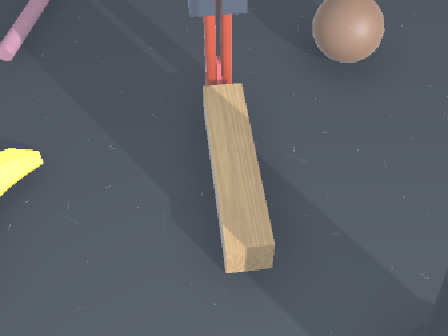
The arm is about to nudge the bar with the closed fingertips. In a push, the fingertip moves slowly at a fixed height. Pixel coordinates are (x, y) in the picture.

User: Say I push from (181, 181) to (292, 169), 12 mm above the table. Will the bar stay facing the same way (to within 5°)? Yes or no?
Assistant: No
